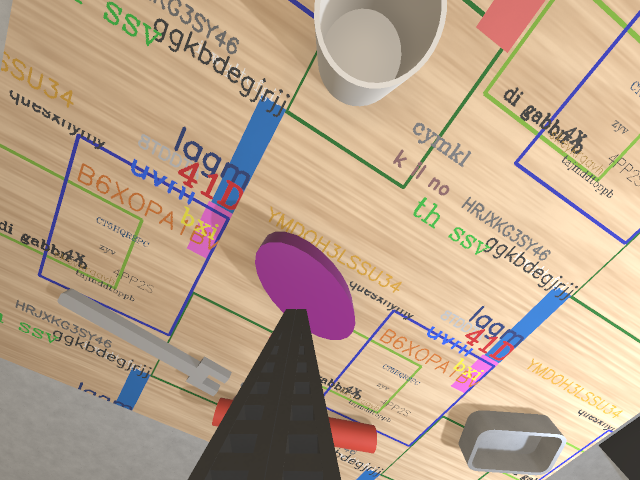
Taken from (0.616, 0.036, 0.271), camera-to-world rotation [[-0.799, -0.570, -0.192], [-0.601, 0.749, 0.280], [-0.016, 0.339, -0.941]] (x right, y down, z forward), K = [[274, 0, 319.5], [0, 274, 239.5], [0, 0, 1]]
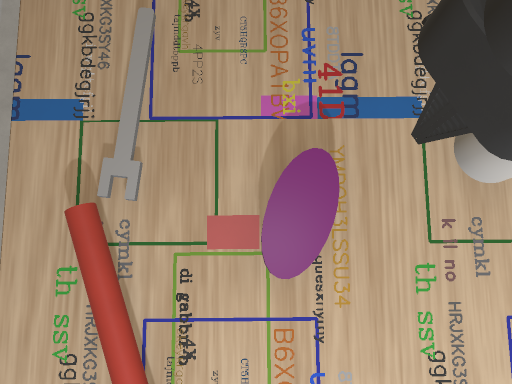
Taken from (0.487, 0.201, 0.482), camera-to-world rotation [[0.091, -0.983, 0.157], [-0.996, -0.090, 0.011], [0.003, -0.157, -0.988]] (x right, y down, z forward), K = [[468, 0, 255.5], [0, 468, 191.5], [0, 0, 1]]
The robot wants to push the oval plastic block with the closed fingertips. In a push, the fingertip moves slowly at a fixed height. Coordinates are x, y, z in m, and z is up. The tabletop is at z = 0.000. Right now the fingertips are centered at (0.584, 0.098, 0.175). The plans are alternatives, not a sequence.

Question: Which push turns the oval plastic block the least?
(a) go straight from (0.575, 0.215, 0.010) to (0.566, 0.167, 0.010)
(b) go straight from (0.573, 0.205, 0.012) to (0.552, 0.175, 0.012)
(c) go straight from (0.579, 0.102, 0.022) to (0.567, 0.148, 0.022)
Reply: (b)
